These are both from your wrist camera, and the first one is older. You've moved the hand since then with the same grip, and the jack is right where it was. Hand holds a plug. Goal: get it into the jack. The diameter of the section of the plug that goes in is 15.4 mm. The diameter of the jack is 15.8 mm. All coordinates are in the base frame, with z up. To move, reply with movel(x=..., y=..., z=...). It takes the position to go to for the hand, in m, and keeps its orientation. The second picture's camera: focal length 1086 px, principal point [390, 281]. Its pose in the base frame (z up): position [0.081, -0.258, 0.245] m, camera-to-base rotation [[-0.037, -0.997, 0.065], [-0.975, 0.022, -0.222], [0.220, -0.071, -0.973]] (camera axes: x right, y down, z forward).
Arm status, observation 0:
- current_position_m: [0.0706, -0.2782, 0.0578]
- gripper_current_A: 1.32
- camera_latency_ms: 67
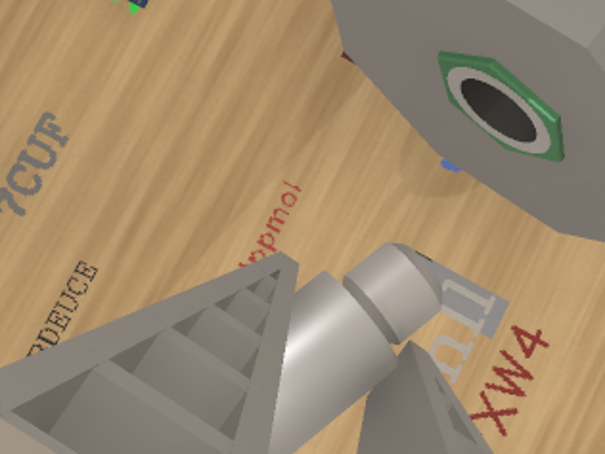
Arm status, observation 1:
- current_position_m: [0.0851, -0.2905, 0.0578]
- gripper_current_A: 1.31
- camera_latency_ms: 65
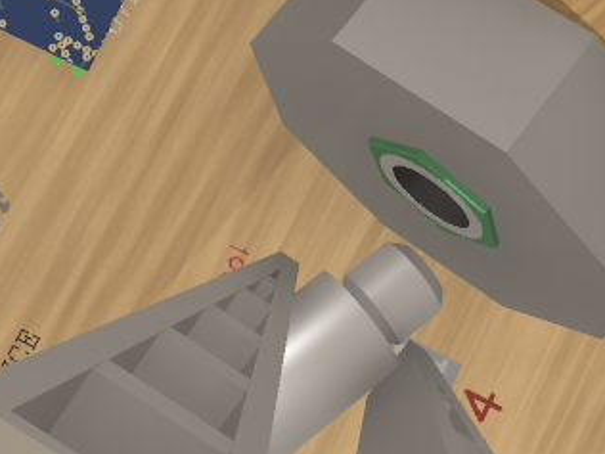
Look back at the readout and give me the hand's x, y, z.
[0.0851, -0.2905, 0.0578]

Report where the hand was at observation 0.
[0.0706, -0.2782, 0.0578]
